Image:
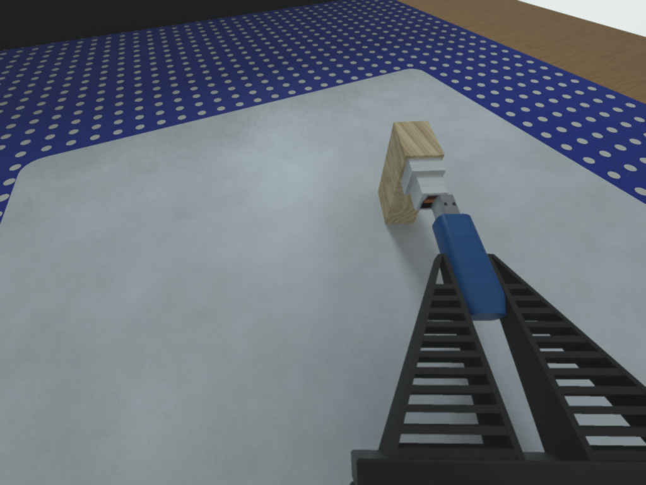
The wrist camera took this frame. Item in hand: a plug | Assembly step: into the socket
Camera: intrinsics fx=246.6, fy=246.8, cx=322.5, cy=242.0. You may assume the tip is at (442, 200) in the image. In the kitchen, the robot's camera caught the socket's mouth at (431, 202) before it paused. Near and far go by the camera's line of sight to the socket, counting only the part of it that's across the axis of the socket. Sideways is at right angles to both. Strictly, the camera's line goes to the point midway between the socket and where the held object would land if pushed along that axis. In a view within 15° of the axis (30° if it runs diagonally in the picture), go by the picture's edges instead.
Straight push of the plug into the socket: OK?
Not yet. Shift the plug 5 mm left and 2 mm to the far side. Then push it straight in.
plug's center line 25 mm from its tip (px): (460, 247)
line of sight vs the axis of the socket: 52°
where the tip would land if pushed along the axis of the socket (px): (440, 195)
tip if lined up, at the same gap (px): (433, 206)
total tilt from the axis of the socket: 2°
